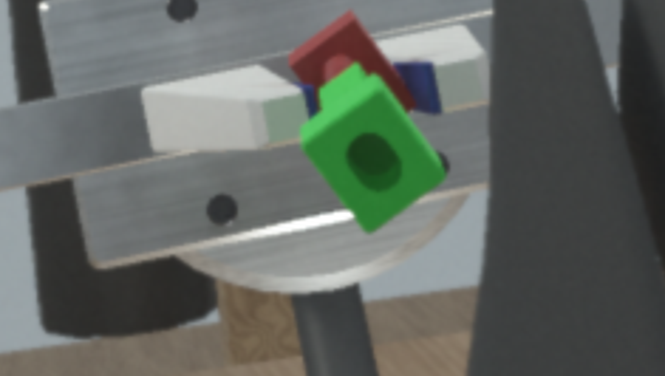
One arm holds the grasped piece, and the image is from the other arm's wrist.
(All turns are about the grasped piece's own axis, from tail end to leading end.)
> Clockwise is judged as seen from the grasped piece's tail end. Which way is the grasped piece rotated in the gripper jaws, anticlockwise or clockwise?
clockwise
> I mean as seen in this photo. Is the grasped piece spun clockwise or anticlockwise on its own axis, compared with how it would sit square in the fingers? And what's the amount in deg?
25.8° anticlockwise
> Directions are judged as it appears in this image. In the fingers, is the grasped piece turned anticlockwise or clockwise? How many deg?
25.8° anticlockwise
